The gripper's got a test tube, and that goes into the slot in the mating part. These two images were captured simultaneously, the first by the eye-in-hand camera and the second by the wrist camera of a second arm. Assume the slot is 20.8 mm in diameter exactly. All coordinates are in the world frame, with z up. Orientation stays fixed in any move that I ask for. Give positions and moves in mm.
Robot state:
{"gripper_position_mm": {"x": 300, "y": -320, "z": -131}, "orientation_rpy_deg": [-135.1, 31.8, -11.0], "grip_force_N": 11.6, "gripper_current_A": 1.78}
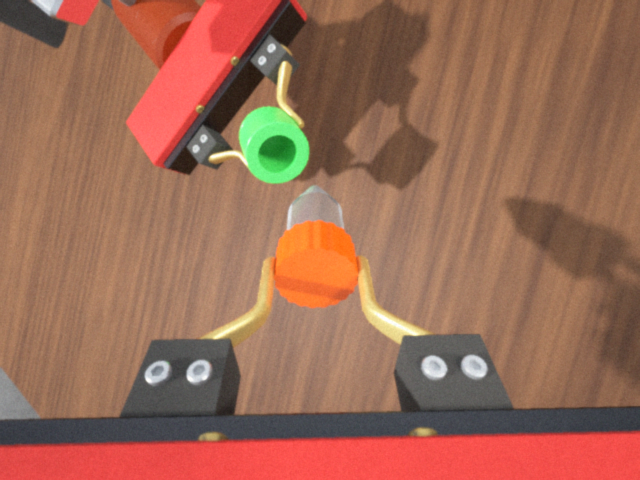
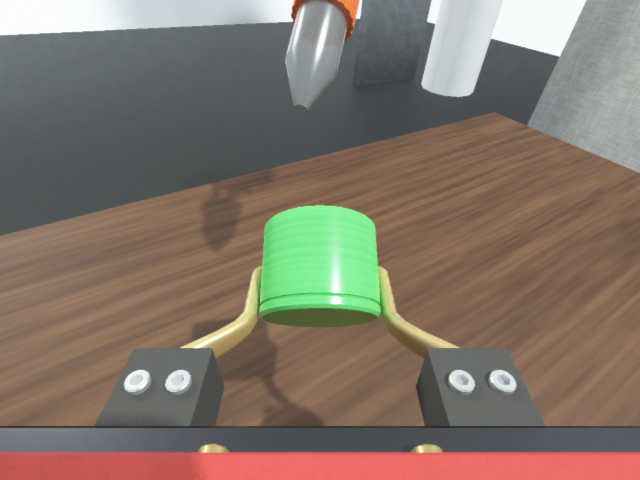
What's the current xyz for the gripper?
{"x": 300, "y": -320, "z": -131}

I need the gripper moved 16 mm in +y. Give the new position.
{"x": 300, "y": -304, "z": -131}

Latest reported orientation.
[-135.1, 31.8, -11.0]
